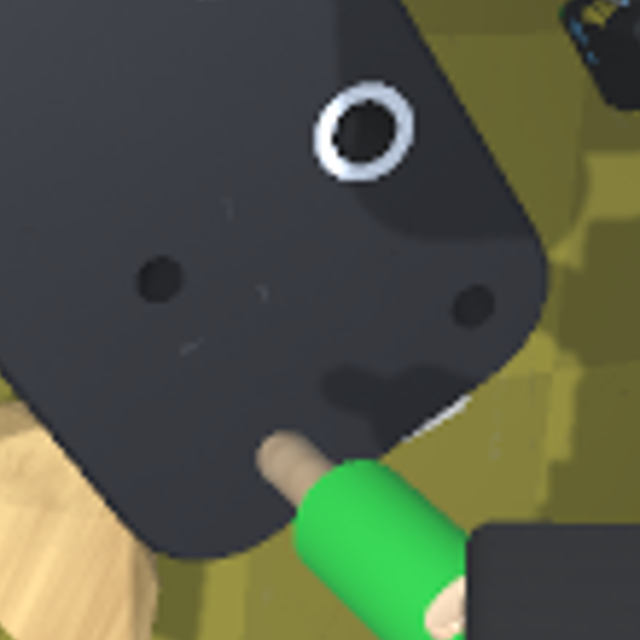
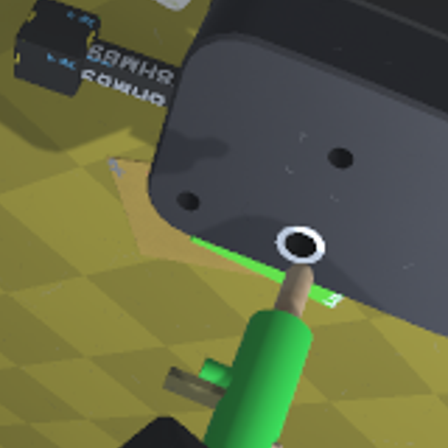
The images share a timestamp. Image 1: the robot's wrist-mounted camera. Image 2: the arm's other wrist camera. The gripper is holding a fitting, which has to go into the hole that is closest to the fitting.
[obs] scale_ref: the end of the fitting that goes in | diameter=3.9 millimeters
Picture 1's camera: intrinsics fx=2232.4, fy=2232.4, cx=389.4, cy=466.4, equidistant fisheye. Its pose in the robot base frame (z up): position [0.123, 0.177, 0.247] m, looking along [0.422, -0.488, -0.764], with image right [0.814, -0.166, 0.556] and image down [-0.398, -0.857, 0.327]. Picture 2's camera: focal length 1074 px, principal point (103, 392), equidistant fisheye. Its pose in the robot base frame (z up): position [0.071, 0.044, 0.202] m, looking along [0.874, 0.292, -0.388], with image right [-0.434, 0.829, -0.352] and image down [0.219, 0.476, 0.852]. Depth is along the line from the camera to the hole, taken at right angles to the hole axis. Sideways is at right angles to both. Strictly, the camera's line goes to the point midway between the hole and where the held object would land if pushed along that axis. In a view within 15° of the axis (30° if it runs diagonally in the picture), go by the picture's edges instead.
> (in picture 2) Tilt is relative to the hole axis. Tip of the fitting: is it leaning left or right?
Right.
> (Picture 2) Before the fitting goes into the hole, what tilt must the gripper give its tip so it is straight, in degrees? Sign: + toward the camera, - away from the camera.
-7°
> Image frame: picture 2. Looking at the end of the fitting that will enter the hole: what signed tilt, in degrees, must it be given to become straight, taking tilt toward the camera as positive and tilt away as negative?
-7°
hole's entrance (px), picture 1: (159, 280)
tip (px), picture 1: (276, 449)
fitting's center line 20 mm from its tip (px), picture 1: (415, 578)
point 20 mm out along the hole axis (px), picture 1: (239, 391)
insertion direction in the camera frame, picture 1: [-0.38, -0.48, 0.79]
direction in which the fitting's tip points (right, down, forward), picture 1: [-0.49, -0.42, 0.77]
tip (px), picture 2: (302, 269)
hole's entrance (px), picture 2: (340, 158)
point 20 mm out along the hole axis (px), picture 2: (318, 239)
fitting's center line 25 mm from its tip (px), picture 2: (250, 414)
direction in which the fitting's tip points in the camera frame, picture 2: [0.36, -0.79, 0.49]
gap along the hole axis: 27.3 mm
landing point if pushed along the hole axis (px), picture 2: (335, 154)
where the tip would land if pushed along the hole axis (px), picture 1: (163, 291)
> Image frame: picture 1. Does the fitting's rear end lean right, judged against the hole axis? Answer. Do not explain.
yes
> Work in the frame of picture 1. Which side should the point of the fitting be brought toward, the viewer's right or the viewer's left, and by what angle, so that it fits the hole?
The viewer's right, 7°
